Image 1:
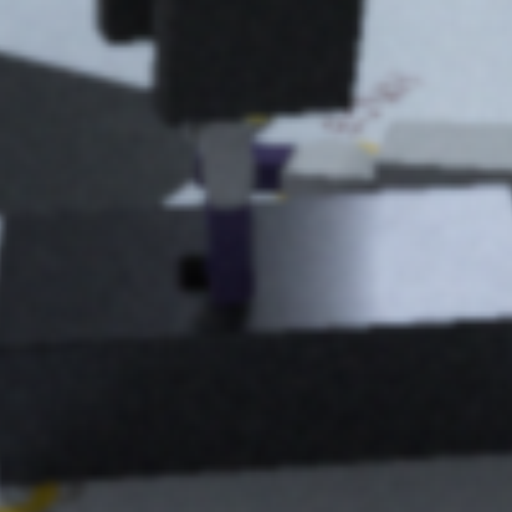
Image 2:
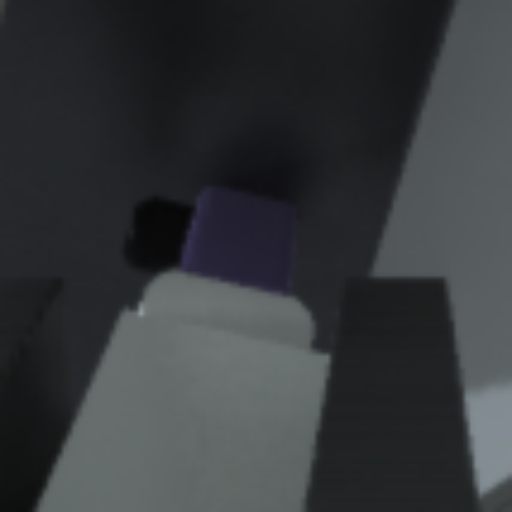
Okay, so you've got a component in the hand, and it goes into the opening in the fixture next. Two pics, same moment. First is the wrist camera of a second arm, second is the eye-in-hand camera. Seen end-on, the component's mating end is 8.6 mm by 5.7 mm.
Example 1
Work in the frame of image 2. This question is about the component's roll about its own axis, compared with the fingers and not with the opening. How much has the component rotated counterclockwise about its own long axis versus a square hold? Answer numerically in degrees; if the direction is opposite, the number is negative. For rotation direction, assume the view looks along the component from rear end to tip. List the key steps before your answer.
Across its tip, its midline runs from [197, 212] to [293, 234]
Square in the fingers, that would run from [196, 224] to [294, 223]
So it's rolled about 15° clockwise
=> -15
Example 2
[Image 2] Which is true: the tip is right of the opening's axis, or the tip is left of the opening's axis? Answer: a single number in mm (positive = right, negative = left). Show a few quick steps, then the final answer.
Tip at [245, 223], opening at [187, 244]
Gap along the axis ≈ 0.2 mm
Pushed straight in, it lands at [246, 222]
Its miss has a component of 50.9 px right
Scale that way ≈ 12.02 px/mm
Offset = 50.9 / 12.02 = 4.2 mm
=> 4.2
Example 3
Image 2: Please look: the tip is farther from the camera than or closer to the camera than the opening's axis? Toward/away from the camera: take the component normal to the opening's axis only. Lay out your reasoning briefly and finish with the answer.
Image 2: tip at [245, 223], opening at [187, 244]
Image 1: tip at [232, 286], opening at [205, 272]
Let g be the gap along the axis, d the offset away from image 2's camera, and s the offset to the right in image 2
s ≈ 4.2 mm
In image 2 it looks -2.9 mm out along the axis: 0.46 g + 0.89 d - 0.03 s = -2.9
In image 1 it looks -2.0 mm out along the axis: 0.86 g - 0.51 s = -2.0
Solving: g = 0.2 mm, d = -3.2 mm
=> Closer
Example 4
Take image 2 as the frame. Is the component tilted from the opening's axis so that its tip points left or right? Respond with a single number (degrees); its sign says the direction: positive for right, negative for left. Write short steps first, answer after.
Tip at [245, 223]
30 mm back along its center line: [205, 421]
If it were straight, that would be at [199, 419]
The difference has a component of 6.1 px right
At about 14.83 px/mm, that's 6.1 / 14.83 = 0.4 mm
Its rear end leans asin(0.4 / 30) = 1° that way, so its tip points left
=> -1
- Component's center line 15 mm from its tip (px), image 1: [227, 184]
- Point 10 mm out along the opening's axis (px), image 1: [201, 205]
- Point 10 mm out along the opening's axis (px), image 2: [170, 301]
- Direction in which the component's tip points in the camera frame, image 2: [-0.02, -0.33, 0.94]
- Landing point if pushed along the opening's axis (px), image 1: [232, 287]
